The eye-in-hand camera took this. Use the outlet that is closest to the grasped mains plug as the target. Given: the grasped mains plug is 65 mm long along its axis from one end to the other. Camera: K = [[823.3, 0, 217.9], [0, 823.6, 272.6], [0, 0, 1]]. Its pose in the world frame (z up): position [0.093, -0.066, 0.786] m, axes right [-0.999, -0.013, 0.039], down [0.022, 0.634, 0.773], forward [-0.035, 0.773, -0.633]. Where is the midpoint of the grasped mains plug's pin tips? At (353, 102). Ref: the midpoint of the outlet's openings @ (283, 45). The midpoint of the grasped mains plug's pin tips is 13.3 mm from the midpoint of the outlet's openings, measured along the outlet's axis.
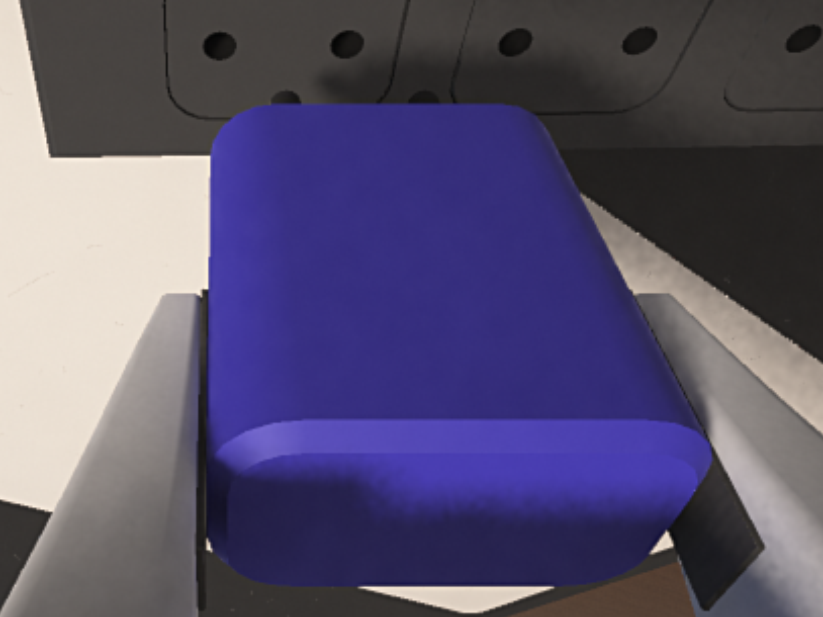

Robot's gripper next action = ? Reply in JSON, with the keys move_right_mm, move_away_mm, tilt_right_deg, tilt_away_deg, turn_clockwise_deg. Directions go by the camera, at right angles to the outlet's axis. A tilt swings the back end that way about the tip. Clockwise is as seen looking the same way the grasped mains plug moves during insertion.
{"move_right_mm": -8.3, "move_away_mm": -2.2, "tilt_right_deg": 0, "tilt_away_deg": 8, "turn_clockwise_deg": 1}
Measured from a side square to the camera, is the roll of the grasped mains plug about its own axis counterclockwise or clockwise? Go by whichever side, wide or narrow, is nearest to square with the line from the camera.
Clockwise
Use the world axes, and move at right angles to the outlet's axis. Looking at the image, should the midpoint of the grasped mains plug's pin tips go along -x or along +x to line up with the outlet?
+x
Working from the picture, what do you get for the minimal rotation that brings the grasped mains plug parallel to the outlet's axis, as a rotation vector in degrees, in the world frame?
[-7, -2, 0]
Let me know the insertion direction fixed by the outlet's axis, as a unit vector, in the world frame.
[0.00, 0.00, -1.00]
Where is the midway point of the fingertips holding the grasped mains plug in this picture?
(407, 324)
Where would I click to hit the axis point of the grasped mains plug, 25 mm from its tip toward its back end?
(379, 217)
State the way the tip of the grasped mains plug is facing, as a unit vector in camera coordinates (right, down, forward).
[0.00, -0.69, 0.73]
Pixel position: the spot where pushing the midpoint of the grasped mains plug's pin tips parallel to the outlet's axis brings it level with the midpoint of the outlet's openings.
(340, 44)
